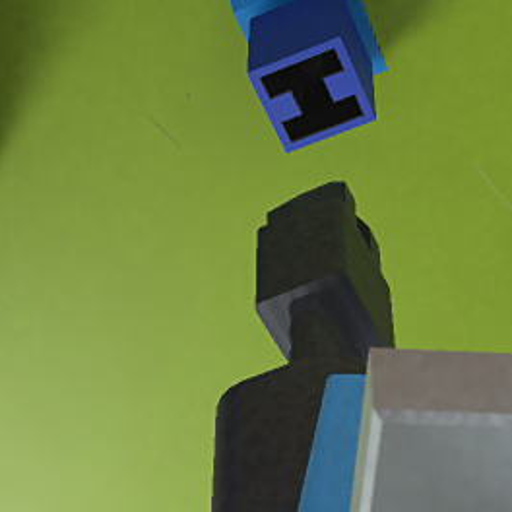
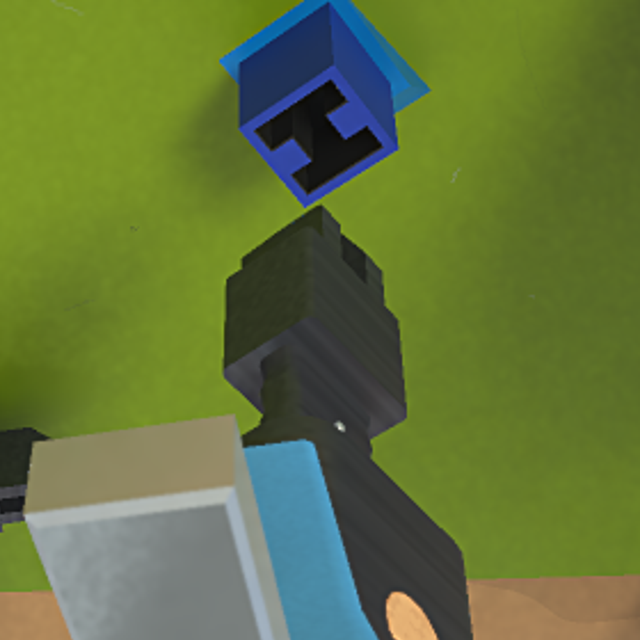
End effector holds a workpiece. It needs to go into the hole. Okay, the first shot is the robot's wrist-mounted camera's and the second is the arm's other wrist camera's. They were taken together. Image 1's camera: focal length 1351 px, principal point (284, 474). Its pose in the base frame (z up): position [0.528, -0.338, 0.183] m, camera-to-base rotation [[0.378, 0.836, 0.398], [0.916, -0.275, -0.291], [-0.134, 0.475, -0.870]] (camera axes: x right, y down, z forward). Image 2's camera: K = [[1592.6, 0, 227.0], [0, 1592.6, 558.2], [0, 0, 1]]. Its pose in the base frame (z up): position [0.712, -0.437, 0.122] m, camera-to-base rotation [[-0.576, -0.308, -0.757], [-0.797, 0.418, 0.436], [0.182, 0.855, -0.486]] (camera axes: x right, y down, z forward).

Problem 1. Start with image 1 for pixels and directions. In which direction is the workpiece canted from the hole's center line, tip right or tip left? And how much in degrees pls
left, 1 deg
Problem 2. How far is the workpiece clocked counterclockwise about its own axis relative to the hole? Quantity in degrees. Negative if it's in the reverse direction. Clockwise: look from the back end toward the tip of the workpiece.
2
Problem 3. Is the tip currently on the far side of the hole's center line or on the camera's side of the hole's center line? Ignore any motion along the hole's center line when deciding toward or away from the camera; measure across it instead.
far side
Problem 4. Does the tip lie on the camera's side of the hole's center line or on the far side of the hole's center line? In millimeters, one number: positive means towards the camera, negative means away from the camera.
-2.5
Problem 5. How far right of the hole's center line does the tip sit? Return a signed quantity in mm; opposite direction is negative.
1.2
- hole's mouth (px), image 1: (312, 96)
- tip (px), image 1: (322, 200)
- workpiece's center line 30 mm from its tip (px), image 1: (327, 336)
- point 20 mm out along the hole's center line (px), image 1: (313, 169)
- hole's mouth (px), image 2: (318, 139)
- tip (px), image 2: (310, 230)
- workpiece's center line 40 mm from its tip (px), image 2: (318, 455)
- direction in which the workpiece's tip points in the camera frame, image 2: [0.02, -0.72, 0.70]
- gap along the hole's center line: 24.1 mm
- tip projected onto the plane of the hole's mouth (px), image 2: (305, 124)
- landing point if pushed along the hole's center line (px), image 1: (320, 111)
